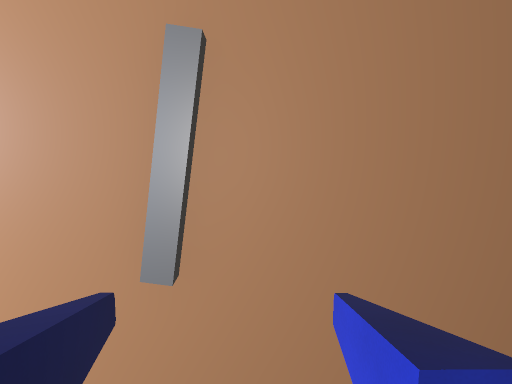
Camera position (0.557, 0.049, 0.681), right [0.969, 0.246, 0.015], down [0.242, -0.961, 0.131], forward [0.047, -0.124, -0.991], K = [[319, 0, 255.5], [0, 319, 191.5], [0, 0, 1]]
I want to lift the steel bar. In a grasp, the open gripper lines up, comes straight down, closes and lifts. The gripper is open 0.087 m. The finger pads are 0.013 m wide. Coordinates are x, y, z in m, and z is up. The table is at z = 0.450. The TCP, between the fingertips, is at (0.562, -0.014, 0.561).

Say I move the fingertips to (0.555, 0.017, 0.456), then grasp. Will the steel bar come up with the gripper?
No
